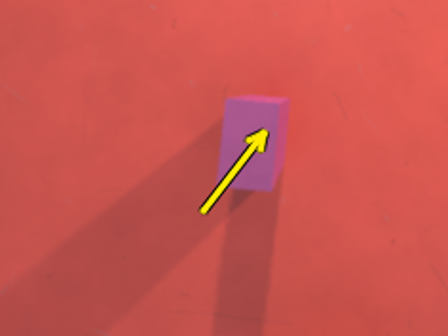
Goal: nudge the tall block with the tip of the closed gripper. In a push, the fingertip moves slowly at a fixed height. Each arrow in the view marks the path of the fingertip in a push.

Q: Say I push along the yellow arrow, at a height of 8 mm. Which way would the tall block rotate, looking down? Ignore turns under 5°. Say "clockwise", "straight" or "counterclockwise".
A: straight
